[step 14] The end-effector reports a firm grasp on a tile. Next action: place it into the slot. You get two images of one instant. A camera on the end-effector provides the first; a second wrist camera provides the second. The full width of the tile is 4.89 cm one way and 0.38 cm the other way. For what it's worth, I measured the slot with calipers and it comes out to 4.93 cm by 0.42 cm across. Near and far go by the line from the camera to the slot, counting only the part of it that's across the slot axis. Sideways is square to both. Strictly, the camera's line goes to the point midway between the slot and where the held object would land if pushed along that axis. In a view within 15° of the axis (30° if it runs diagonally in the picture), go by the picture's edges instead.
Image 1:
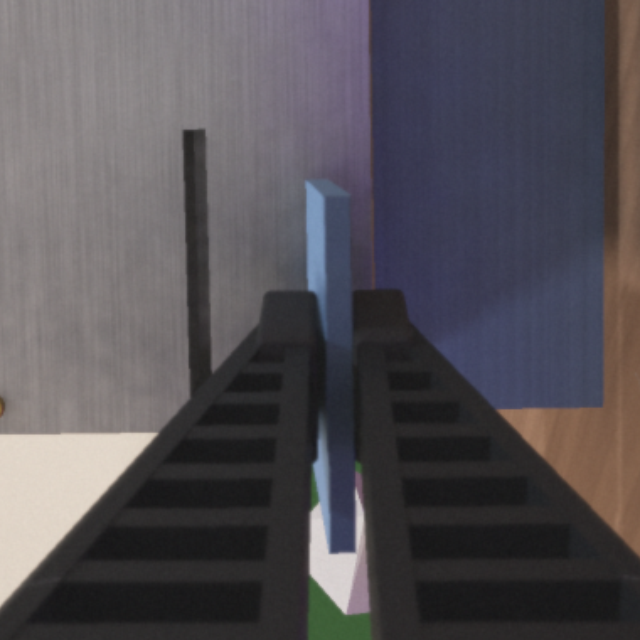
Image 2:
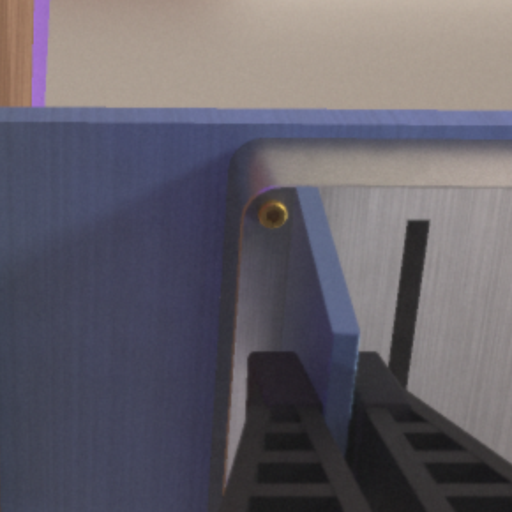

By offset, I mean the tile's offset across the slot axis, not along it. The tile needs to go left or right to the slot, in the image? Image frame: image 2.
Right
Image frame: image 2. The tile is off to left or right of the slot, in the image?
Left
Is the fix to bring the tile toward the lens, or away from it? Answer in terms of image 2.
Away from the lens, 17 mm.
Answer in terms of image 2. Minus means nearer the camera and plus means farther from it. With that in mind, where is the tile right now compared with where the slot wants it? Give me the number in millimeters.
-17 mm
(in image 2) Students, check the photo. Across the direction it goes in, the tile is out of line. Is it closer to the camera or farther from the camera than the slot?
Closer
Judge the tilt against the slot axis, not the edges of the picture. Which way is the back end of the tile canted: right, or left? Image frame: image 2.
It's canted left.
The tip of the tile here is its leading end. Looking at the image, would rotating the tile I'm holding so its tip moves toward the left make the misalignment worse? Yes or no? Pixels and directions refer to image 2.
No
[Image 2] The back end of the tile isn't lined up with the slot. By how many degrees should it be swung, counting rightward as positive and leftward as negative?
+3°
